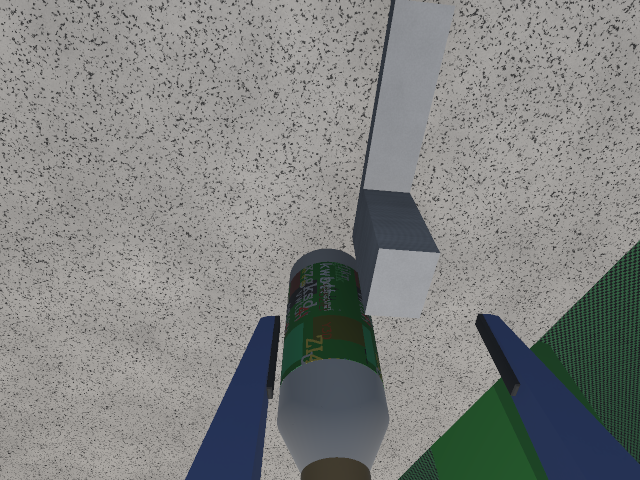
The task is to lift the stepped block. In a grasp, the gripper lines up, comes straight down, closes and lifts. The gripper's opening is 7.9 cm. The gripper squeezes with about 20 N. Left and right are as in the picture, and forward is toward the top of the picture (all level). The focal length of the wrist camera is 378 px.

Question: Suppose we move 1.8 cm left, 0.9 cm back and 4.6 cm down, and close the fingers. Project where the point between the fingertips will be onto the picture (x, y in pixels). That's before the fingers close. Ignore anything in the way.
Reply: [328, 269]

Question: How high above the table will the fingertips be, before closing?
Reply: 4.7 cm

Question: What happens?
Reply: A finger hits the stepped block on the way in.

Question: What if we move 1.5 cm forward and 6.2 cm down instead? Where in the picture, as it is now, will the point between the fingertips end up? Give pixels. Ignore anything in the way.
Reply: [363, 212]

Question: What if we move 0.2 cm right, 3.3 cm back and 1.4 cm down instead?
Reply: [372, 349]

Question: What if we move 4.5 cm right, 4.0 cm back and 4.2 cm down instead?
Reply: [442, 318]

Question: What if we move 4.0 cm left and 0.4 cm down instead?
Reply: [280, 313]
